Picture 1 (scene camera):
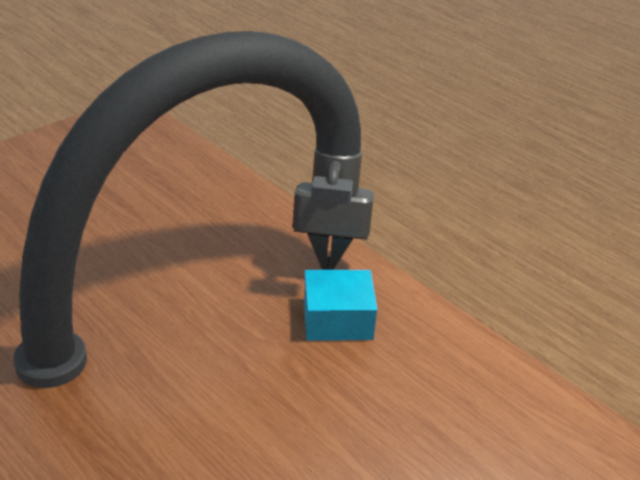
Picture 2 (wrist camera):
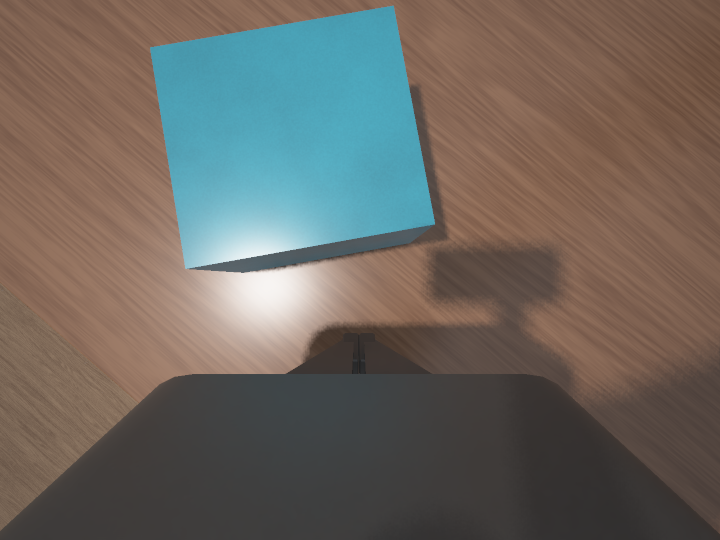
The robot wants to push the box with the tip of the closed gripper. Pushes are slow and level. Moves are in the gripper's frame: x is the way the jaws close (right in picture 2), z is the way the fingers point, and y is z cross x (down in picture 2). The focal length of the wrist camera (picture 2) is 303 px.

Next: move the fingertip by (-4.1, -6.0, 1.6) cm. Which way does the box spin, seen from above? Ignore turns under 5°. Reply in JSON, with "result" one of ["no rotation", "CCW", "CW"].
{"result": "CW"}
